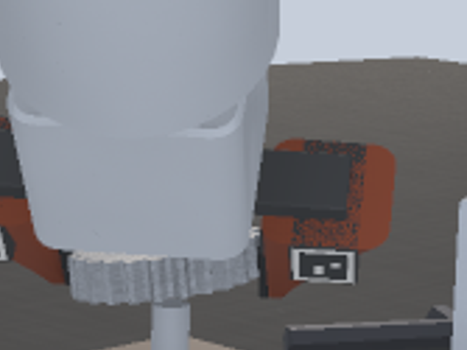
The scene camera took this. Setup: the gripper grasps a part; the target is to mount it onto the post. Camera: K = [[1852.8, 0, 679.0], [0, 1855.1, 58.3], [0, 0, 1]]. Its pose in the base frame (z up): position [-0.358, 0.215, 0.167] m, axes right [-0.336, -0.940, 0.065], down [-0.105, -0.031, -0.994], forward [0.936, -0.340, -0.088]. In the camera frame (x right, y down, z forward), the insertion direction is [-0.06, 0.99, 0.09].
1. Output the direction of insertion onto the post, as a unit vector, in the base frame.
[0.00, 0.00, -1.00]

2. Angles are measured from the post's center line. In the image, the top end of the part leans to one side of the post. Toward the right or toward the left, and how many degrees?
Toward the left, 8°

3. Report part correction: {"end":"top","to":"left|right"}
{"end":"top","to":"right"}
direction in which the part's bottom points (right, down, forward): [0.08, 0.99, 0.10]

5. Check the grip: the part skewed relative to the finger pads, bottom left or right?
right

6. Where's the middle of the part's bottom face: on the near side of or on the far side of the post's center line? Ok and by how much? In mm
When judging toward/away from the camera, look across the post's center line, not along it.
Unclear from this view: probably between 3.0 mm to the near side and 11.0 mm to the far side. A closer look or another angle would help.
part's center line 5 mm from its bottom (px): (167,263)
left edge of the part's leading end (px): (82,293)
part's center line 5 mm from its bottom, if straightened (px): (169,263)
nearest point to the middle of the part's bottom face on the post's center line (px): (172,283)

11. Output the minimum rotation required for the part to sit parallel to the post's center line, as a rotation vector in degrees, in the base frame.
[8, -2, 0]
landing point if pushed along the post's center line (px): (168,302)
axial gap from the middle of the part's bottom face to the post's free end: 5.5 mm
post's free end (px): (171,303)

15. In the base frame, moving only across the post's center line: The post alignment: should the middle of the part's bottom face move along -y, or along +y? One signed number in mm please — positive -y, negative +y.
0.8
